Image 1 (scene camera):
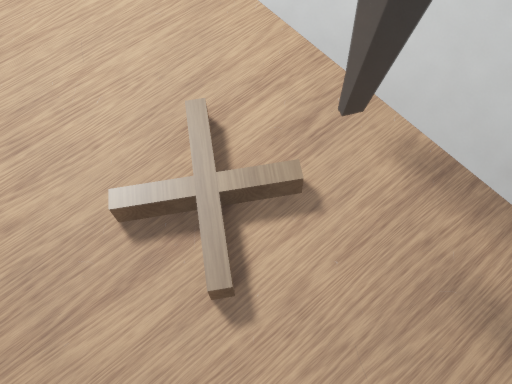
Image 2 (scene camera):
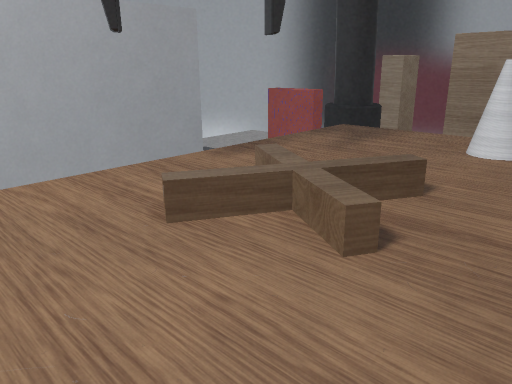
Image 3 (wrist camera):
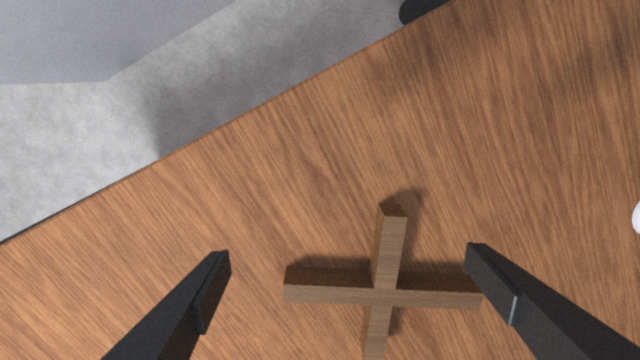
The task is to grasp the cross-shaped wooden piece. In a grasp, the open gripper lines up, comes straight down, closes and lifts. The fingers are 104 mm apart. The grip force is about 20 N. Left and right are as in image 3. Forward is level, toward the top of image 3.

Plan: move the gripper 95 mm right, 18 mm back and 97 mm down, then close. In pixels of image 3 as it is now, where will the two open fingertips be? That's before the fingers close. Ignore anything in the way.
[389, 206] and [524, 202]

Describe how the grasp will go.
A finger hits the cross-shaped wooden piece on the way in.

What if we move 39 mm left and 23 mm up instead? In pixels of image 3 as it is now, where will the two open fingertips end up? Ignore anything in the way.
[106, 299] and [387, 290]

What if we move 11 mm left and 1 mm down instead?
[207, 260] and [438, 253]

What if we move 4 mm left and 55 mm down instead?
[249, 209] and [416, 203]

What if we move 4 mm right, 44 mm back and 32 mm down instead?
[260, 293] and [434, 287]
